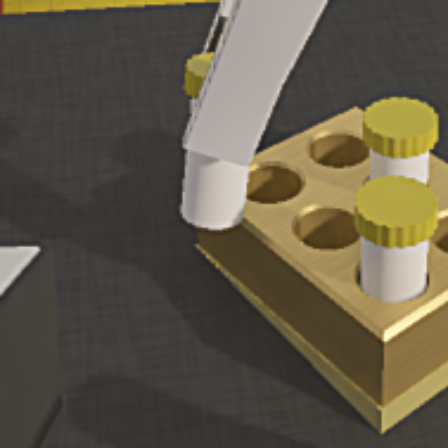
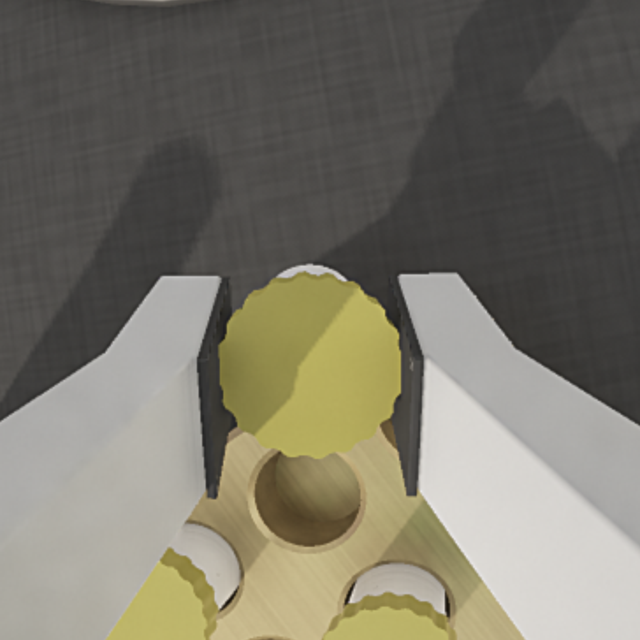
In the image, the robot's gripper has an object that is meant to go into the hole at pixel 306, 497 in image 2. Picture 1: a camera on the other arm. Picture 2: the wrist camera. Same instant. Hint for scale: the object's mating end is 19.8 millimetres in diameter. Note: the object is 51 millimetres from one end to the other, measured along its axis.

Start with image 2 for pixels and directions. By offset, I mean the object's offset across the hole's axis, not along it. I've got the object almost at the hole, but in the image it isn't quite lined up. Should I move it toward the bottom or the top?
bottom

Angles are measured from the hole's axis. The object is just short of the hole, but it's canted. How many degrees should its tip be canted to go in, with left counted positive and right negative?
-9°

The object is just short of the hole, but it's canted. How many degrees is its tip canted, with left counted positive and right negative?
+9°

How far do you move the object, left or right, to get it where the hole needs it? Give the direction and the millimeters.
2 mm left

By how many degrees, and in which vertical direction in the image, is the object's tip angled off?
9° up
